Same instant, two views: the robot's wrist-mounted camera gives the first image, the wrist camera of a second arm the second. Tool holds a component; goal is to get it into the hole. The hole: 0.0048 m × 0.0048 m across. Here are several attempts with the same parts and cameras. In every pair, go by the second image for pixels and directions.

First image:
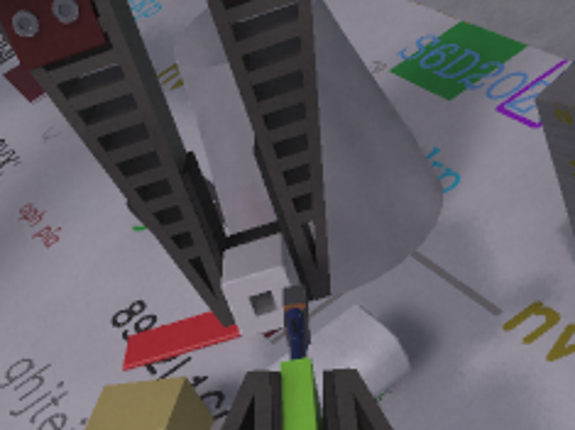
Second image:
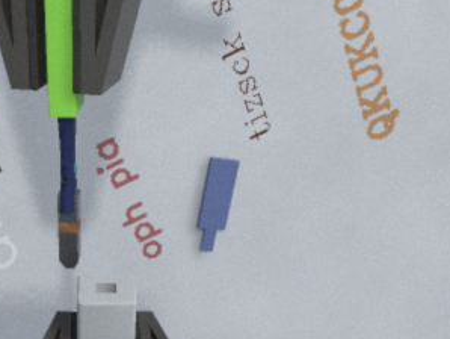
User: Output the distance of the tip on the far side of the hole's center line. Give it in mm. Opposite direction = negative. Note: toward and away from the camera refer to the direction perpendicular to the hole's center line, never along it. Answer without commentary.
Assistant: -5.3
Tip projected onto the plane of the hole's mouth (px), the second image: (70, 299)
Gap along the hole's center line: 8.5 mm

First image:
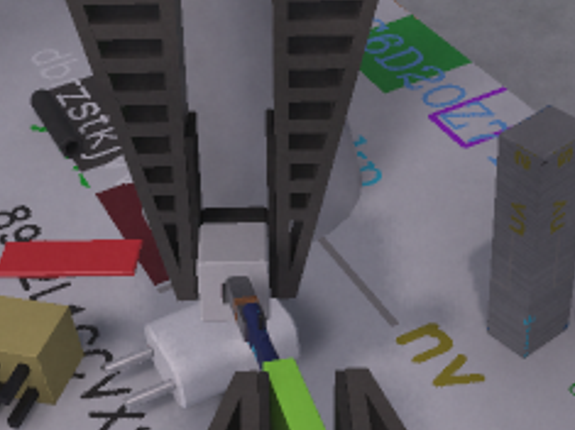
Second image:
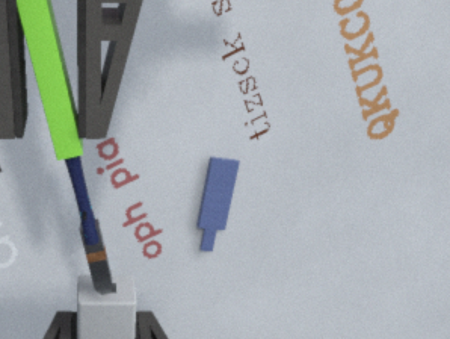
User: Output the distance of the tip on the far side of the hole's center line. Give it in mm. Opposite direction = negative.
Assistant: -3.4
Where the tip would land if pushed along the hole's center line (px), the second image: (105, 295)
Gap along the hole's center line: 0.8 mm
